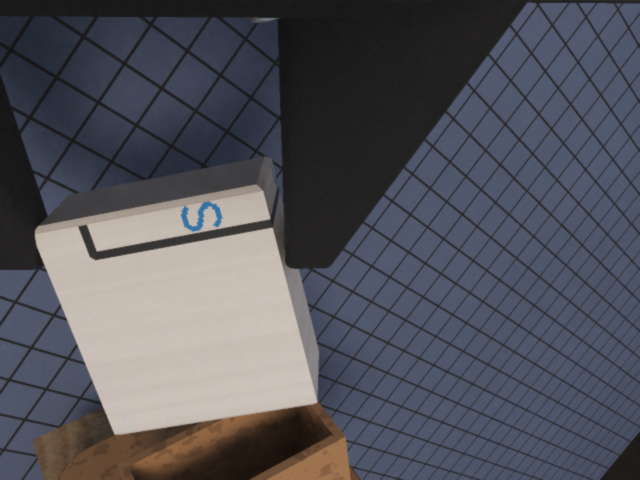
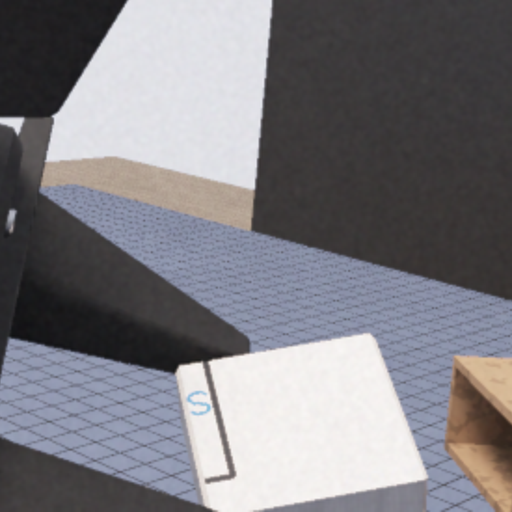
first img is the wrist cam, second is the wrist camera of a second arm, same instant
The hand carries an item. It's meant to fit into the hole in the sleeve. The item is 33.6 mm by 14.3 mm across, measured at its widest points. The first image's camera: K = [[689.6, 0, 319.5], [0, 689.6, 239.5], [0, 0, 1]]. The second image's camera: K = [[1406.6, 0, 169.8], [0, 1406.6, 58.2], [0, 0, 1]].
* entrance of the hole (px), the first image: (231, 450)
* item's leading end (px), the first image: (222, 395)
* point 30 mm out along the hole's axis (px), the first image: (198, 330)
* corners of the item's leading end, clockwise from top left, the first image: (142, 387), (315, 358), (313, 404), (122, 434)
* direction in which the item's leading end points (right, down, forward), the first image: [0.20, 0.89, 0.40]
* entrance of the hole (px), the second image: (481, 437)
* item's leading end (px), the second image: (399, 428)
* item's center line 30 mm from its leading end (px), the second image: (235, 457)
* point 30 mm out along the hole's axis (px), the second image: (318, 430)
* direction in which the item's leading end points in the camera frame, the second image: [0.98, -0.15, 0.09]
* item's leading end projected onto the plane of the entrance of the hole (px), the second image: (479, 431)
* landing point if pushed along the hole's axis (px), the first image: (237, 451)
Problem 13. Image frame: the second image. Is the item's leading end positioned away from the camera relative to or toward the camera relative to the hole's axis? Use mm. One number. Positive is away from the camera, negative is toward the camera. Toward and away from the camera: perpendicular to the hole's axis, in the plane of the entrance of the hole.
0.6
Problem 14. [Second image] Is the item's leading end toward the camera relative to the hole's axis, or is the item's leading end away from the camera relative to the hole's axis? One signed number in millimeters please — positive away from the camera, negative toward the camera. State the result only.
0.6
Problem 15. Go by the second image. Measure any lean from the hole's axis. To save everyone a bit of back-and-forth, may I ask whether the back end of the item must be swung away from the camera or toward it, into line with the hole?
Toward
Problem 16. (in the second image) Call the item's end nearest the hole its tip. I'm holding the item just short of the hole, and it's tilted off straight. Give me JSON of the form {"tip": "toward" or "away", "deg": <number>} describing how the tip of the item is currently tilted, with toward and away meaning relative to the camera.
{"tip": "toward", "deg": 5}
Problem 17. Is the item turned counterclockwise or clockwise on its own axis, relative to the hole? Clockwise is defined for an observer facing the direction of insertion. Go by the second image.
clockwise
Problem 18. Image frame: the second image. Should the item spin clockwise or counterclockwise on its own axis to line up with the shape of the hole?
counterclockwise
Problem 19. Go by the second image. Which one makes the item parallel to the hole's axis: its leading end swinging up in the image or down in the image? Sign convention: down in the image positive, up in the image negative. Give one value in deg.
12
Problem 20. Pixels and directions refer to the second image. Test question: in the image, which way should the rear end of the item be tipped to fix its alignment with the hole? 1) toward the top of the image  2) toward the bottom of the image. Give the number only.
1
